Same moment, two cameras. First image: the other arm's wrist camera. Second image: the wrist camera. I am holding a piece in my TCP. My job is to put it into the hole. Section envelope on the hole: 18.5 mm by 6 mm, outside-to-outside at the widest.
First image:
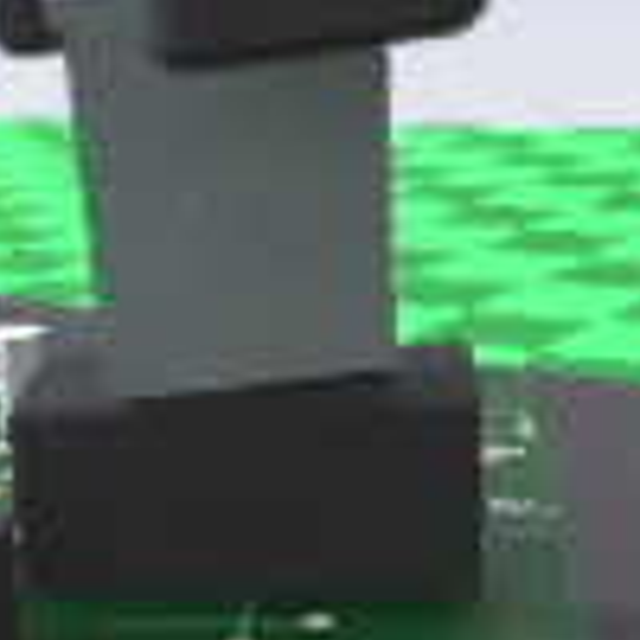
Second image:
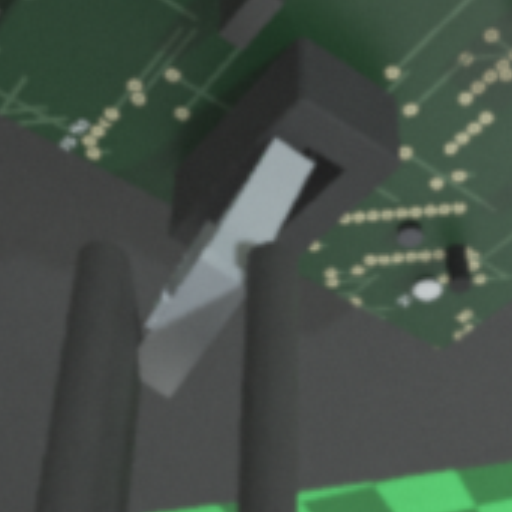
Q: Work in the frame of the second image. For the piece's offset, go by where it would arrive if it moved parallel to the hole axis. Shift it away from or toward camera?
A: Away
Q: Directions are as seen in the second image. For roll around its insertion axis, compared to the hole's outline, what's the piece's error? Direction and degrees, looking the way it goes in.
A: Counterclockwise 9°
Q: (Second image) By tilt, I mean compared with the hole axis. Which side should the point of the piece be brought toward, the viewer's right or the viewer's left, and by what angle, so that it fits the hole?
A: The viewer's left, 16°
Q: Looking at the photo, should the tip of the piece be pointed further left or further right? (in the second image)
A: It should be pointed further left.
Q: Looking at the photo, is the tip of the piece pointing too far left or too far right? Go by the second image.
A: It's pointing too far right.
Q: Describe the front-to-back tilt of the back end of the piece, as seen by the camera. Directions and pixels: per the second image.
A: Leaning toward the camera
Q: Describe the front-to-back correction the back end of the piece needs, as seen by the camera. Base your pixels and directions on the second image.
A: Leaning away from the camera
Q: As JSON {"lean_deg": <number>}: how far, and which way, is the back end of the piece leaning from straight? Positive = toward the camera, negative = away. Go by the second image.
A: {"lean_deg": 12}
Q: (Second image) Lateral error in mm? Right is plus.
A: -2.7 mm
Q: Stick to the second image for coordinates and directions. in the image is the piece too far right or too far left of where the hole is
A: too far left
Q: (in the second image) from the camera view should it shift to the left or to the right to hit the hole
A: to the right
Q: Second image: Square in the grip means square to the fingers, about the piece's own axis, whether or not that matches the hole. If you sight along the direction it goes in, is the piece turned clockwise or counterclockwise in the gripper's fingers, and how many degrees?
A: Clockwise, 31 degrees
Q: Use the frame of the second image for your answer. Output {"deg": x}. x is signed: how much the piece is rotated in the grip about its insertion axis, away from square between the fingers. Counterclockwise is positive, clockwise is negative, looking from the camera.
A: {"deg": -31}
